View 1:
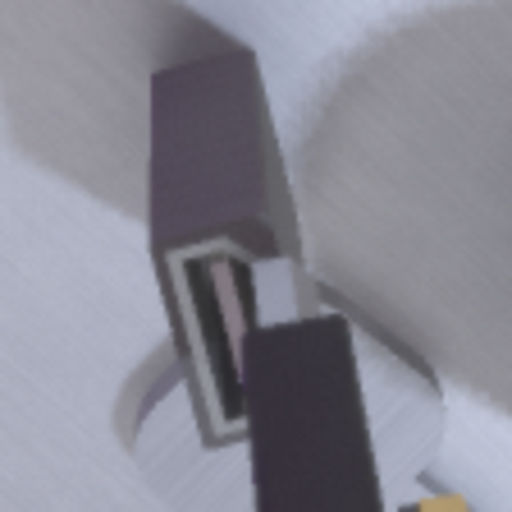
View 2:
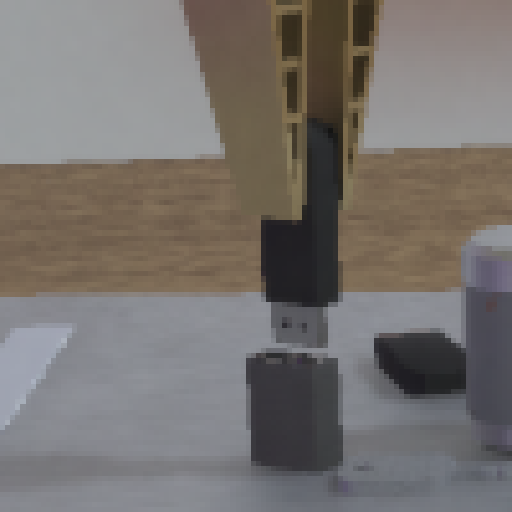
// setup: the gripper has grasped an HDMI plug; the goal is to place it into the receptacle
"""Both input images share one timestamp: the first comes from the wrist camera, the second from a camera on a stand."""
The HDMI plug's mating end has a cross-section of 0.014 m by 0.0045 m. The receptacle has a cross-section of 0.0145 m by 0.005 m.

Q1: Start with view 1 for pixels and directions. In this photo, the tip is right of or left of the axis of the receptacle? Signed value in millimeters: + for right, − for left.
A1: 4.0
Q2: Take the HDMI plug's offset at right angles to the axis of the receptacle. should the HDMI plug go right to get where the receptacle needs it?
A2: no
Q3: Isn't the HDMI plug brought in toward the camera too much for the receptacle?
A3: Yes
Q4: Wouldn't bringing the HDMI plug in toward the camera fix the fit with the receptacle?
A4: No
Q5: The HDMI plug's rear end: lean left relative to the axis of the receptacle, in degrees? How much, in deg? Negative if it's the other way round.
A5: -2
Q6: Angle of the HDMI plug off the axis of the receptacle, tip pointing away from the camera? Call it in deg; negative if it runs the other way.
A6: 1
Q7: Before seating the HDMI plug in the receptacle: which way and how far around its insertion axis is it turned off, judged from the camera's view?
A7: clockwise 8°
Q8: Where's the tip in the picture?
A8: (289, 339)
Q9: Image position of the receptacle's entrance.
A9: (235, 333)
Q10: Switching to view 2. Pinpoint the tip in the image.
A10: (303, 343)
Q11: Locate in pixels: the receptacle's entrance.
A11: (291, 358)
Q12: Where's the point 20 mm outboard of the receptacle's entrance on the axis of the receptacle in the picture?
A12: (286, 264)
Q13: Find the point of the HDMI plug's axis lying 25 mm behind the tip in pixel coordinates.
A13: (299, 226)
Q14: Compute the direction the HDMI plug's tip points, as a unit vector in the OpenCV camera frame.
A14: [0.03, 0.97, 0.24]
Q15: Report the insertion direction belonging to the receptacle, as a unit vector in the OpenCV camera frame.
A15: [0.05, 0.96, 0.28]
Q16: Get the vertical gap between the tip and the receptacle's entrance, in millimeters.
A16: 2.3 mm
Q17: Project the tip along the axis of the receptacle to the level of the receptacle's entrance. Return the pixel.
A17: (303, 354)
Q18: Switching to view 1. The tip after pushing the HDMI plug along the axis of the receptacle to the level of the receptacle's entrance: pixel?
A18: (287, 318)
